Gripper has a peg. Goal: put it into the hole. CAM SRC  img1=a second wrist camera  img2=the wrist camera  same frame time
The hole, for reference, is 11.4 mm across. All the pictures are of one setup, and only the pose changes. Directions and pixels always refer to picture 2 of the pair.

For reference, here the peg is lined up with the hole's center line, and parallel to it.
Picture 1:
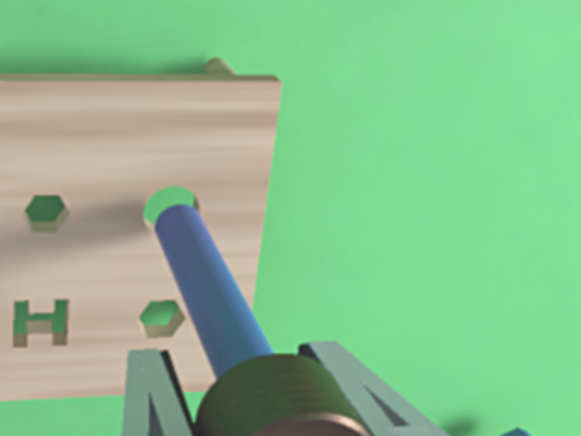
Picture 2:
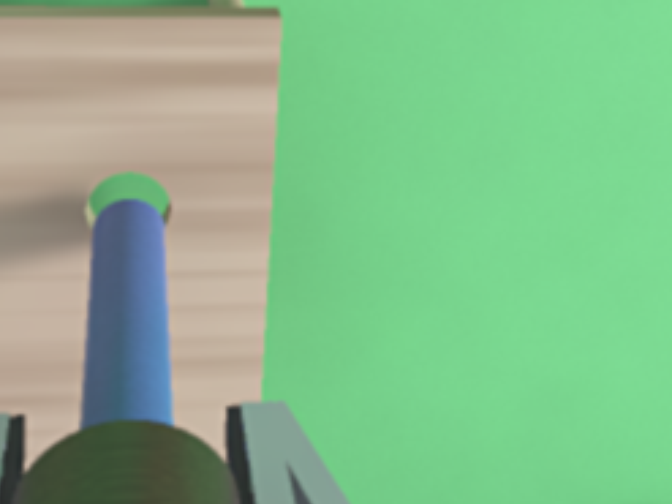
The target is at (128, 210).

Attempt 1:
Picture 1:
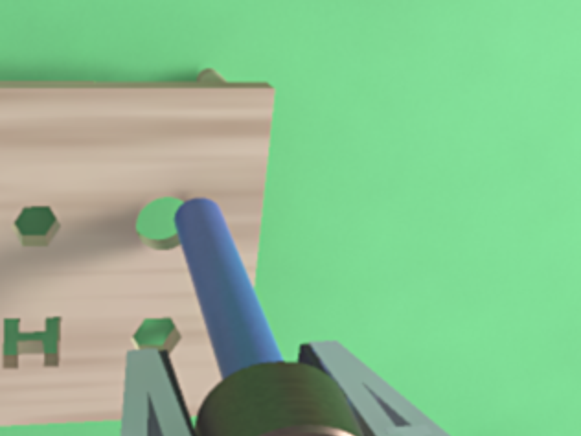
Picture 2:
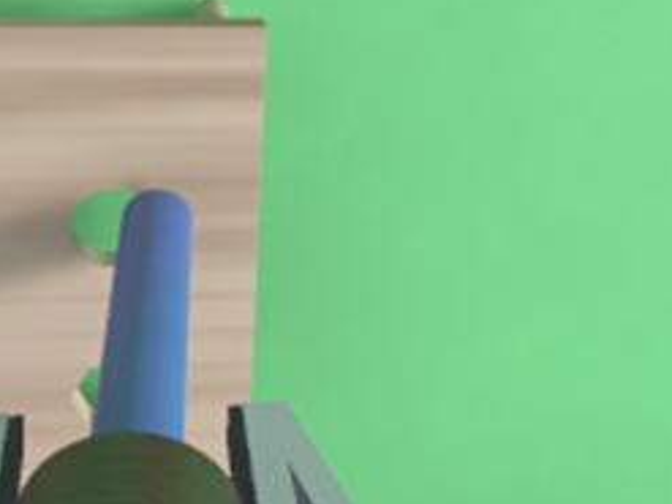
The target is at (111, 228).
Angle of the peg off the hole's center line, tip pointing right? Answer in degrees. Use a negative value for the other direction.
4

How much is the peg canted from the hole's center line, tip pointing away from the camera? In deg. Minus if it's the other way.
-6

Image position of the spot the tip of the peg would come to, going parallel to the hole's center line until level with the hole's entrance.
(157, 212)

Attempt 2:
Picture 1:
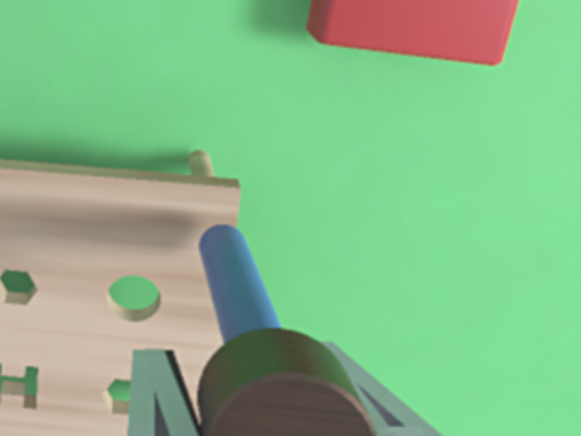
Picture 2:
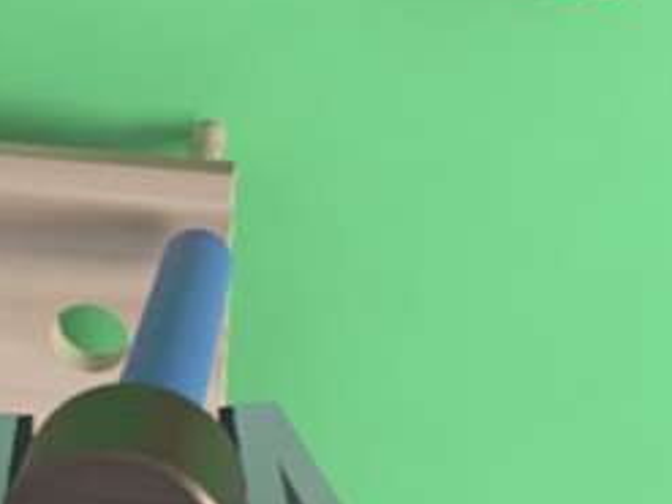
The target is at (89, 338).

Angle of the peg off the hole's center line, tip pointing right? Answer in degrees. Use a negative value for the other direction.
2

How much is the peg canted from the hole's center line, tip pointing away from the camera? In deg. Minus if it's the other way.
8

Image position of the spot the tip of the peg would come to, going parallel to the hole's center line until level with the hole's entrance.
(204, 236)
